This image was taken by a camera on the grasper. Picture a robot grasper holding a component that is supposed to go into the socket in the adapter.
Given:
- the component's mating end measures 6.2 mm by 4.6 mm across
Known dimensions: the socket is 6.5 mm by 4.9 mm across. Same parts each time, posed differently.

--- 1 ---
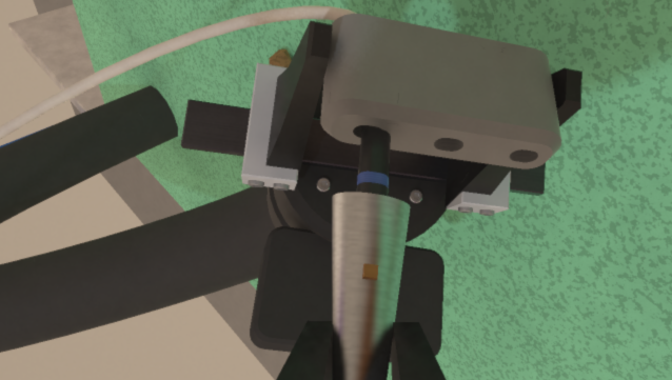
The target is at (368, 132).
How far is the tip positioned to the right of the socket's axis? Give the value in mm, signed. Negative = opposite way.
1.6
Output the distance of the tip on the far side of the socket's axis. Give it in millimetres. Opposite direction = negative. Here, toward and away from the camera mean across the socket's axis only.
0.4
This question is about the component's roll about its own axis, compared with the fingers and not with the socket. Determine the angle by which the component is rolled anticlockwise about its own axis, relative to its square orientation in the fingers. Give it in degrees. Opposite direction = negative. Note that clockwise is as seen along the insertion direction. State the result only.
-11

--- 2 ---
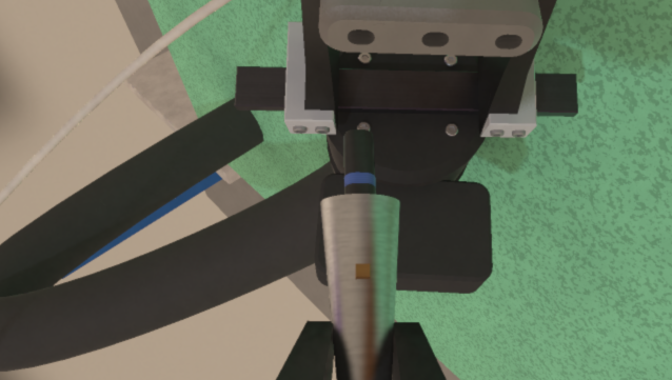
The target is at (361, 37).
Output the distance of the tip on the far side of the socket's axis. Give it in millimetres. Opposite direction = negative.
-1.2
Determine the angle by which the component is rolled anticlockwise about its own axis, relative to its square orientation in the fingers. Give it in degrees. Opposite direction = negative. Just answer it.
-2

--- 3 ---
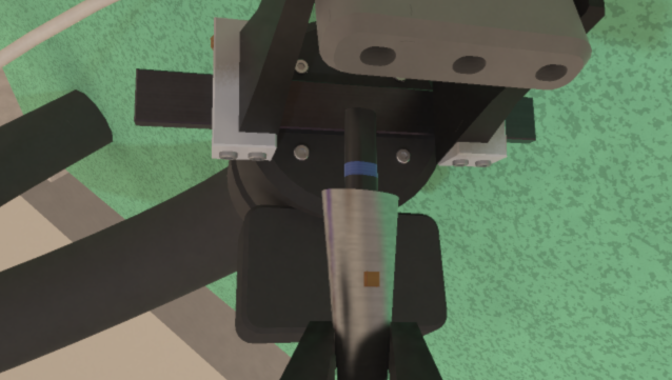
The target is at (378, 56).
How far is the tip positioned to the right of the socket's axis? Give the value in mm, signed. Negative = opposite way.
-4.7
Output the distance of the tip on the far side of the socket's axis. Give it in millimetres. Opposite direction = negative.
11.0
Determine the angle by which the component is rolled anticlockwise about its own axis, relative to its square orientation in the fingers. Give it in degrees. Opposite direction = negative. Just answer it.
-29
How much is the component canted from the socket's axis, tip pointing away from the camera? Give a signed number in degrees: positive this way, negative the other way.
-15
